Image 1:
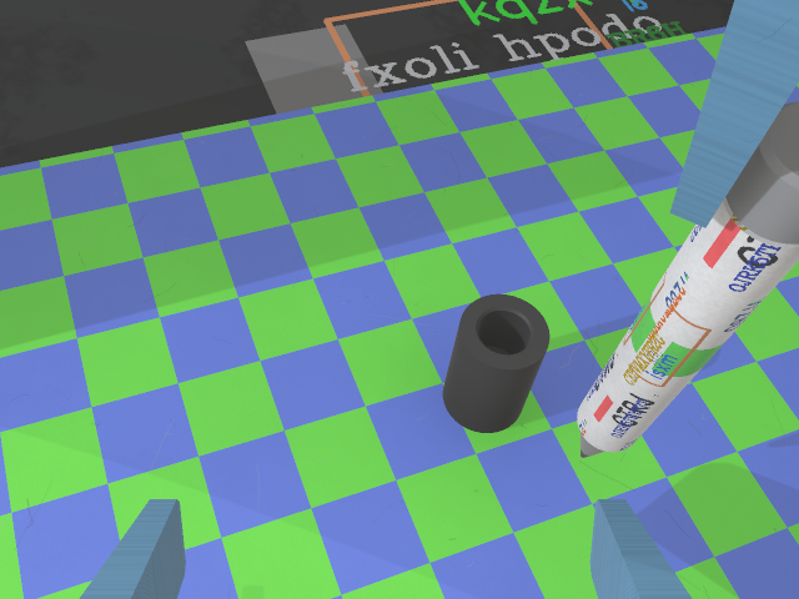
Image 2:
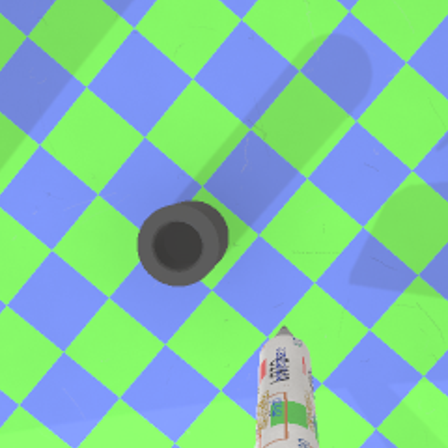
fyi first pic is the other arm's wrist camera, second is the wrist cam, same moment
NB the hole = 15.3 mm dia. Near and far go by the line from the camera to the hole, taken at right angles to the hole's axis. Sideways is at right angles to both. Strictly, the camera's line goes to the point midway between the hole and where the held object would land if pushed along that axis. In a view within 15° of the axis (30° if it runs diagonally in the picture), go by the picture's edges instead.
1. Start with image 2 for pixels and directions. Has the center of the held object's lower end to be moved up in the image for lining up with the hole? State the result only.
yes

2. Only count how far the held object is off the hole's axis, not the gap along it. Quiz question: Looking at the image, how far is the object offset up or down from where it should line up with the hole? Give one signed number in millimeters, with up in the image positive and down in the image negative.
-26 mm

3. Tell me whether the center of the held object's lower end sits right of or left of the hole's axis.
right

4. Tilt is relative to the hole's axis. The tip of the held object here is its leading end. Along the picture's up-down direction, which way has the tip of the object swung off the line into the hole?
Upward

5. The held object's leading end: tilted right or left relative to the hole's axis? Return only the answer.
left

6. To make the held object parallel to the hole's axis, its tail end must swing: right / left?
left
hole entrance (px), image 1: x=504, y=330
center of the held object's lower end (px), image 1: x=583, y=455
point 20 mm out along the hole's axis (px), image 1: x=518, y=289
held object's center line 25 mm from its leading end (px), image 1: x=607, y=423
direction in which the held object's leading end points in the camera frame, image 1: [-0.03, 0.46, 0.89]
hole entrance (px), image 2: x=177, y=245
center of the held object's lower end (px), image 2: x=284, y=328
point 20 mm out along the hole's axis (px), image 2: x=168, y=251
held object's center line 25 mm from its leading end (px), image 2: x=284, y=356
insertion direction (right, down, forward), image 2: [0.01, -0.14, 0.99]
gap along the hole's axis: 1 mm
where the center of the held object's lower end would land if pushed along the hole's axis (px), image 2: x=284, y=327
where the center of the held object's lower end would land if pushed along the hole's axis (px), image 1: x=581, y=457
